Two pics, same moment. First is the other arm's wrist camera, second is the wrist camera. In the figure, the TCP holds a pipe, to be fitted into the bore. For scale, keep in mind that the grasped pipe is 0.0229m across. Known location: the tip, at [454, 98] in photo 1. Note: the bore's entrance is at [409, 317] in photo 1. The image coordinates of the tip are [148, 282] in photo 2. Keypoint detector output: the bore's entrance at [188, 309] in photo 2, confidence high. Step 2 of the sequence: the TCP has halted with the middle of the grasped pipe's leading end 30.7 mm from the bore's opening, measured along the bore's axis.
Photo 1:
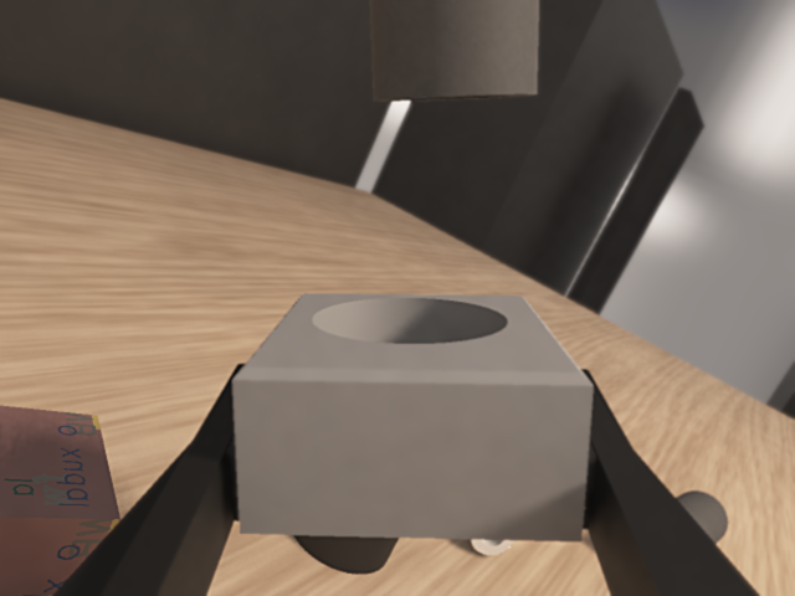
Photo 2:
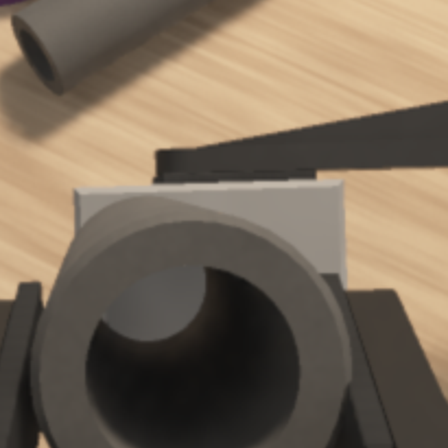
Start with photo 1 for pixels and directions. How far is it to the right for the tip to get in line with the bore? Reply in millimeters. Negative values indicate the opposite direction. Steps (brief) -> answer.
Tip at [454, 98], bore at [409, 317]
Gap along the axis ≈ 30.7 mm
Pushed straight in, it lands at [448, 309]
Its miss has a component of 39.0 px to the right
Scale that way ≈ 6.79 px/mm
Offset = 39.0 / 6.79 = 5.7 mm
Final answer: -5.7
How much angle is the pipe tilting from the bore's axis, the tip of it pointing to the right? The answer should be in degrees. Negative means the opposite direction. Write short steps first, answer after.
Tip at [454, 98]
10 mm back along its center line: [453, 22]
If it were straight, that would be at [456, 22]
The difference has a component of 2.6 px to the left
At about 7.28 px/mm, that's 2.6 / 7.28 = 0.4 mm
Its rear end leans asin(0.4 / 10) = 2° that way, so its tip points to the right
Final answer: 2
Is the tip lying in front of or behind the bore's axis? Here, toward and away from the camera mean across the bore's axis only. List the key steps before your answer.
Tip at [454, 98], bore at [409, 317]
Gap along the axis ≈ 30.7 mm
Pushed straight in, it lands at [448, 309]
Its miss has a component of 9.3 px away from the viewer
Scale that way ≈ 1.54 px/mm
Offset = 9.3 / 1.54 = 6.0 mm
Final answer: Behind
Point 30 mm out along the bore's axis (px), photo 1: [412, 99]
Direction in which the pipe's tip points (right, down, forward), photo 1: [0.03, 0.96, 0.27]
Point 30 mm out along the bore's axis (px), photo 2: [194, 326]
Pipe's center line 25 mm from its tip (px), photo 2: [158, 303]
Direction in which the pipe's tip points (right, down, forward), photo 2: [-0.05, 0.00, 1.00]
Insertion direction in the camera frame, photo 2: [0.01, 0.04, 1.00]
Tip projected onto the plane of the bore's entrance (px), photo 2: [150, 272]
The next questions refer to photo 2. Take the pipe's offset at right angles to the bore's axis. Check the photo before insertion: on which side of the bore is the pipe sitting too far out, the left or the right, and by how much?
The left, 6.0 mm
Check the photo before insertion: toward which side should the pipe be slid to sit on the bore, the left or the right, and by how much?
The right, 6.0 mm
